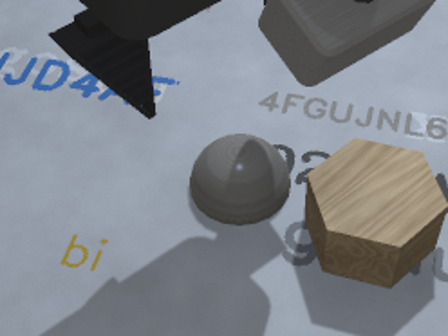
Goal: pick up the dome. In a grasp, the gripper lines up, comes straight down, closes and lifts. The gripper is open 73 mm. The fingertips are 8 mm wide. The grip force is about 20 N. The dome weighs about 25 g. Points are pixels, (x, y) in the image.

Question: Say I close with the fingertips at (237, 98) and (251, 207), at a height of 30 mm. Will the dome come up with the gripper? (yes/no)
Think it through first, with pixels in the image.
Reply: Way in: clear.
Between the pads: nothing. They close 2 mm short of it.
Answer: no
